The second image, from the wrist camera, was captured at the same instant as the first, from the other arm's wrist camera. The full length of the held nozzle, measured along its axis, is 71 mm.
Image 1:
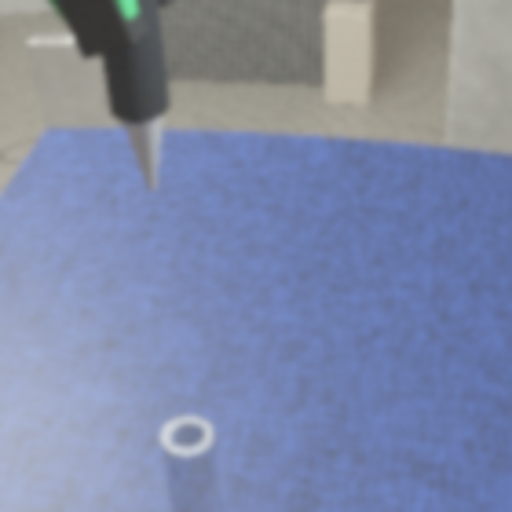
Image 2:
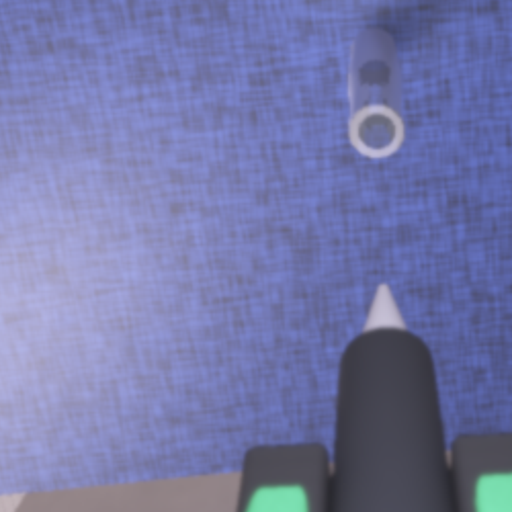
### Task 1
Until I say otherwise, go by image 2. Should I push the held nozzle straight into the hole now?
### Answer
Yes. It's lined up and straight, so push it straight in.
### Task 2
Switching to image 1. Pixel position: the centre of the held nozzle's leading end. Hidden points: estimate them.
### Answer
(151, 188)
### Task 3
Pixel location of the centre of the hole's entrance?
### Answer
(187, 435)
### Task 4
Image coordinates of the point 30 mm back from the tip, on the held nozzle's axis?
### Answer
(136, 78)
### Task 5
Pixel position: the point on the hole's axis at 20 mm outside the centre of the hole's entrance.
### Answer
(180, 389)
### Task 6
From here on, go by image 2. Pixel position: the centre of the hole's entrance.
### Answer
(376, 131)
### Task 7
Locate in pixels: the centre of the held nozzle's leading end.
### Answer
(383, 289)
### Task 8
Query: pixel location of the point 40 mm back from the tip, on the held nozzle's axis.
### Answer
(390, 457)
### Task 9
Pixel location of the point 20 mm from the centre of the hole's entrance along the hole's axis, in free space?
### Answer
(377, 155)
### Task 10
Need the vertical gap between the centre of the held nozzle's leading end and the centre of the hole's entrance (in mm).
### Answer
89 mm
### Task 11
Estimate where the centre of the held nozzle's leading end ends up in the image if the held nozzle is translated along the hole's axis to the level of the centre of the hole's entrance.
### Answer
(377, 131)
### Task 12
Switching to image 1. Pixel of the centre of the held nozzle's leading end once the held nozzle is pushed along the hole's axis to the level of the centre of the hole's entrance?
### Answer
(187, 435)
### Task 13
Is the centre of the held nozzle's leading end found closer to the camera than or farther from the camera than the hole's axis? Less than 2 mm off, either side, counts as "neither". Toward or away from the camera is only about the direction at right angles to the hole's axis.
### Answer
neither
